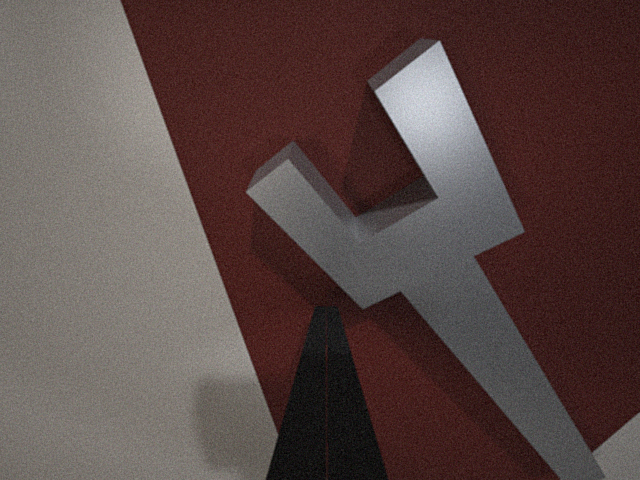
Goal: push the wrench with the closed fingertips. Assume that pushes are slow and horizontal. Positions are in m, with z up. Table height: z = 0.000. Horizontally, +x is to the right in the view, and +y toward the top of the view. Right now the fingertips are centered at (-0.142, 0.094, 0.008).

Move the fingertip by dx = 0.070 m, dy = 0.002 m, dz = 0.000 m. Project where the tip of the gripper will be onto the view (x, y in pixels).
(525, 314)

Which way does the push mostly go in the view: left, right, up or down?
right

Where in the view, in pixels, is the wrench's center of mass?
(504, 364)

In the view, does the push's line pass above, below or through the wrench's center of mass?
Above it

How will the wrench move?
It slides, and turns clockwise by about 15° (seen from above).

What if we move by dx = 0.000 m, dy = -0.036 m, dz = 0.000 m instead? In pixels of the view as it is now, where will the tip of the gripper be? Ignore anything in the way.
(325, 371)
